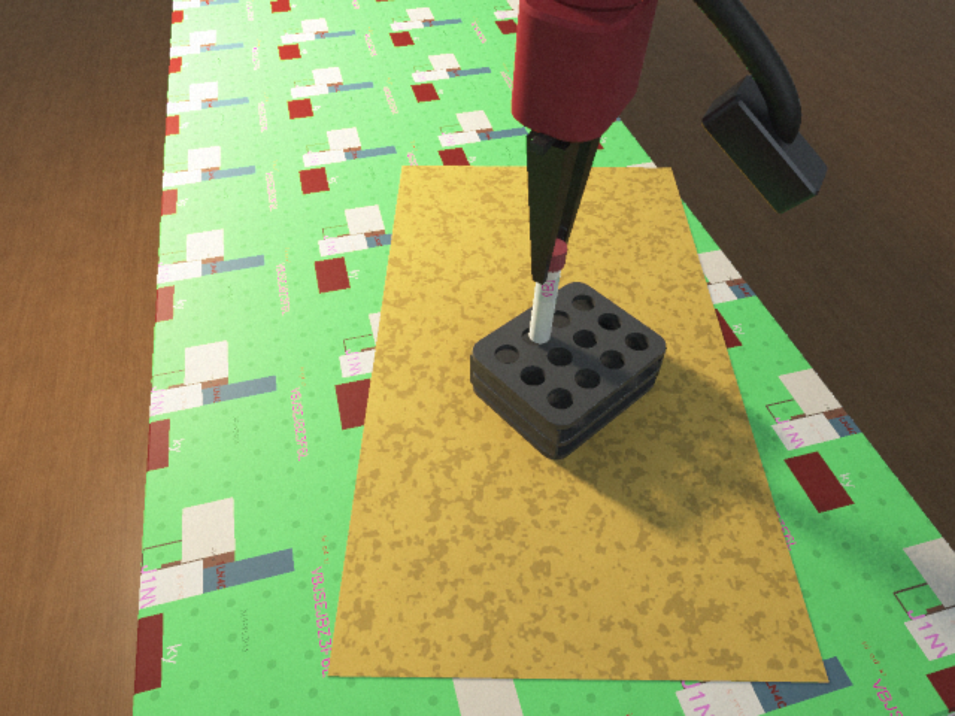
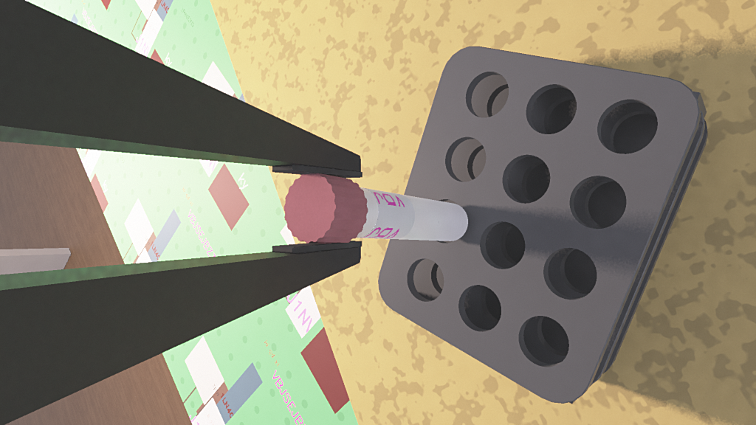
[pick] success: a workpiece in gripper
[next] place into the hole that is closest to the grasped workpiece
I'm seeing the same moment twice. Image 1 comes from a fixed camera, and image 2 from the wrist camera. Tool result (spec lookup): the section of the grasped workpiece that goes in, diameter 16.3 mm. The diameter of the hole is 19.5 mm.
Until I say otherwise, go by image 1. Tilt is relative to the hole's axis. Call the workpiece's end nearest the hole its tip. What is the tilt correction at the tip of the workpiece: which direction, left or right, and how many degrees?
Right, 2°

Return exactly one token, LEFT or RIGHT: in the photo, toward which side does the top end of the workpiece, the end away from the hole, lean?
RIGHT

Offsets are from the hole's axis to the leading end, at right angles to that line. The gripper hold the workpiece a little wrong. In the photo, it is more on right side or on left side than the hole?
Right side

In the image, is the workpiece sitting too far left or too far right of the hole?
Right

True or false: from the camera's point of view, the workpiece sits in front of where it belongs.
True

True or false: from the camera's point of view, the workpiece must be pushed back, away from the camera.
True
